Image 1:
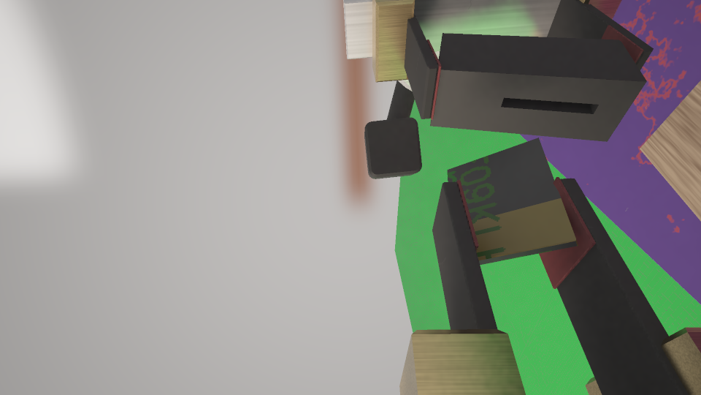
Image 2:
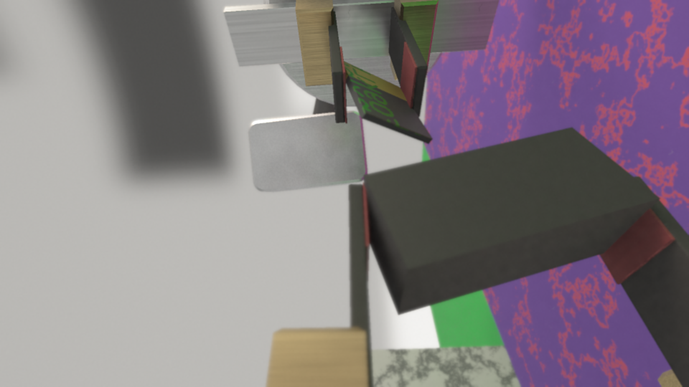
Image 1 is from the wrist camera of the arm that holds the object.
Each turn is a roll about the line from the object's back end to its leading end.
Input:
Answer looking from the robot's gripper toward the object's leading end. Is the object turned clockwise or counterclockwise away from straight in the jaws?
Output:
counterclockwise
